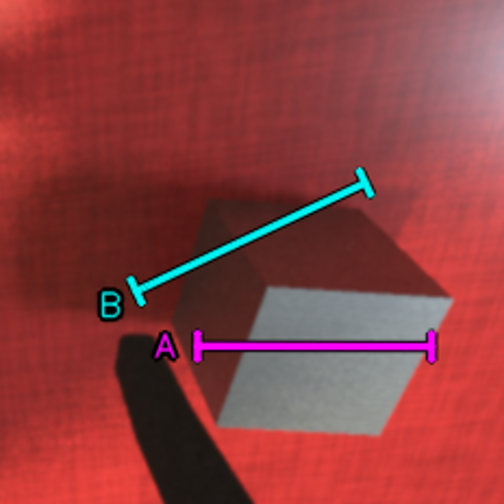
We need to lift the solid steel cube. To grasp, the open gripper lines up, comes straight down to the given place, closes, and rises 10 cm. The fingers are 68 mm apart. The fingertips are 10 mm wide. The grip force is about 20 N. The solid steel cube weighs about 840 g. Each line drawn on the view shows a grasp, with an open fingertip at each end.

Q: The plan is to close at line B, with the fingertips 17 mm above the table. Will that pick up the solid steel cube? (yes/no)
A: no
